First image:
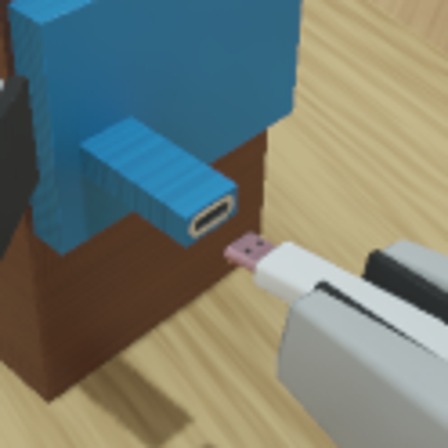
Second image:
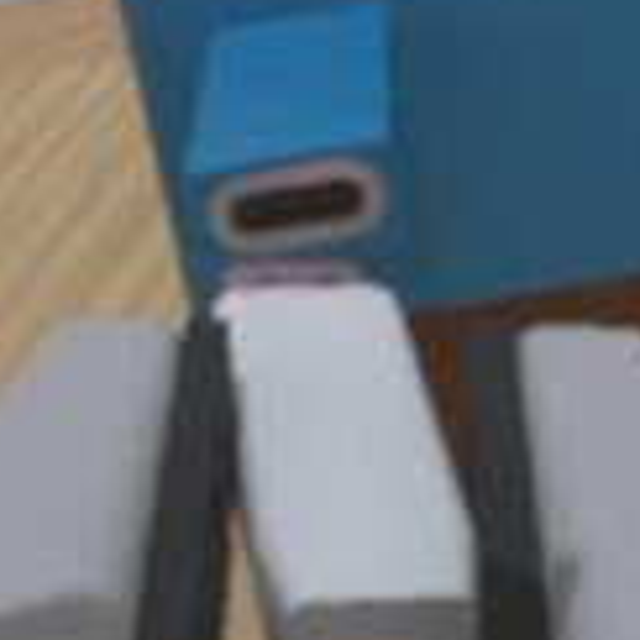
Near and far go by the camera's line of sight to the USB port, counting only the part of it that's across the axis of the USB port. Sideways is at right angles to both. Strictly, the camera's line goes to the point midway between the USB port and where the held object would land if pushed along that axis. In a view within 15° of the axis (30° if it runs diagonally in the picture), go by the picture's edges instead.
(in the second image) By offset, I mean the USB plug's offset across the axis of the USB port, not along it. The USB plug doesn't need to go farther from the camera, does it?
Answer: No, it doesn't.
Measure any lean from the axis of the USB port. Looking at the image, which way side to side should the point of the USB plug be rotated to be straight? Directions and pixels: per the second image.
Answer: Right
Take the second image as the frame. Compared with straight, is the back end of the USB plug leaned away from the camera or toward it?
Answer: Toward the camera
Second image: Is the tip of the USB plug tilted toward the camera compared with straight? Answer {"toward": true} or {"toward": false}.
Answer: {"toward": false}
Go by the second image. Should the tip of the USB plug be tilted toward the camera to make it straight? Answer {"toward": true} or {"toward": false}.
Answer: {"toward": true}
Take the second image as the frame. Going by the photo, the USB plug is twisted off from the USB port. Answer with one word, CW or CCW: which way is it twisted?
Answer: CW
